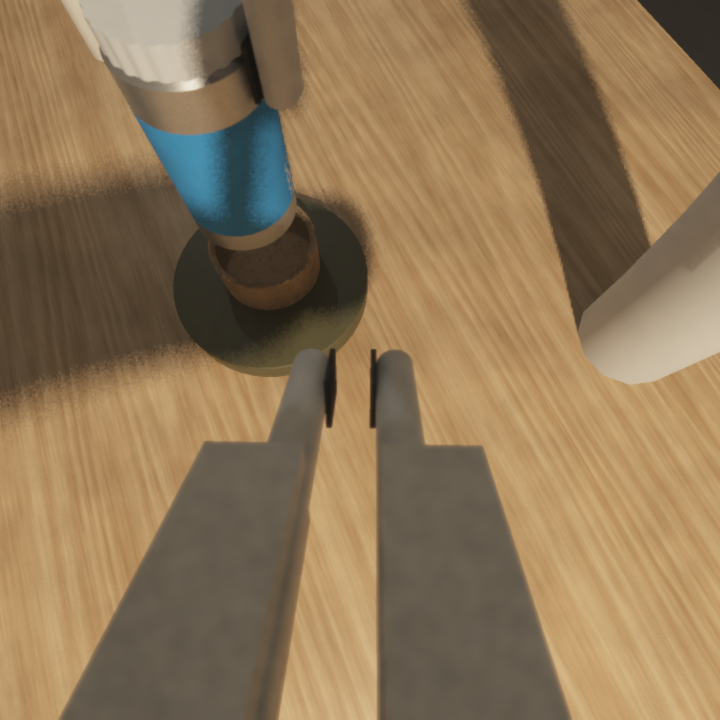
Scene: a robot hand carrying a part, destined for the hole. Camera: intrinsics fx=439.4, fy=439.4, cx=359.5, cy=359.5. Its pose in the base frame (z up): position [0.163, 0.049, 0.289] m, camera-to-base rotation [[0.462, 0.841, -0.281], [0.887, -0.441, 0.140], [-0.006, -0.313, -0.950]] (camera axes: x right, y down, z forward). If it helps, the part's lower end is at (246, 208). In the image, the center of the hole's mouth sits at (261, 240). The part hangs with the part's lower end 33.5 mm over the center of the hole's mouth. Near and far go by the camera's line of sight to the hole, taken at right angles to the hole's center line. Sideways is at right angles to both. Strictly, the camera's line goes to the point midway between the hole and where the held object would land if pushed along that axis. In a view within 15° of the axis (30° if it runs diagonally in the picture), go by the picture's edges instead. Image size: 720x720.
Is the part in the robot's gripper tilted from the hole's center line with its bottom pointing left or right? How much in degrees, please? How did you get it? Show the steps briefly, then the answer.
Bottom at (246, 208)
50 mm back along its center line: (219, 136)
If it were straight, that would be at (218, 137)
The difference has a component of 1.2 px right
At about 2.25 px/mm, that's 1.2 / 2.25 = 0.5 mm
Its top leans asin(0.5 / 50) = 1° that way, so its bottom points left
=> Left, 1°

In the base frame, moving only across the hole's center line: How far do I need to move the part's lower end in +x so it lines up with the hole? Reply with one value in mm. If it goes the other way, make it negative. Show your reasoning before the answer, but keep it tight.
Move right ≈ 1.6 mm, along [0.09, 1.00, 0.00]
Move away from the camera ≈ 1.5 mm, along [-1.00, 0.09, 0.00]
x: 1.6 × 0.09 + 1.5 × -1.0 = -1.4 mm
=> -1.4

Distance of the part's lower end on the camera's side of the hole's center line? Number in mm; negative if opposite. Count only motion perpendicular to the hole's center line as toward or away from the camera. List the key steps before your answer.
Bottom at (246, 208), hole at (261, 240)
Gap along the axis ≈ 33.5 mm
Pushed straight in, it lands at (260, 243)
Its miss has a component of 2.0 px toward the camera
Scale that way ≈ 1.36 px/mm
Offset = 2.0 / 1.36 = 1.5 mm
=> 1.5

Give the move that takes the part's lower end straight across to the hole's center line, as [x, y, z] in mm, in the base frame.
[-1.3, 1.7, 0.0]

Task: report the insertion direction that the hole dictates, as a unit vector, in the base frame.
[0.00, 0.00, -1.00]

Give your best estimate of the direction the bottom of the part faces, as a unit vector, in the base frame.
[0.00, -0.01, -1.00]

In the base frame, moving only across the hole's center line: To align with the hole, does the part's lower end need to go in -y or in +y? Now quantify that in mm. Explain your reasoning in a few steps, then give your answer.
Move right ≈ 1.6 mm, along [0.09, 1.00, 0.00]
Move away from the camera ≈ 1.5 mm, along [-1.00, 0.09, 0.00]
y: 1.6 × 1.0 + 1.5 × 0.09 = 1.7 mm
=> +y, 1.7 mm
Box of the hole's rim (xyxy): [213, 200, 309, 282]
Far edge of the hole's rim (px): (247, 203)
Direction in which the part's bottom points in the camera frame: [0.00, 0.32, 0.95]
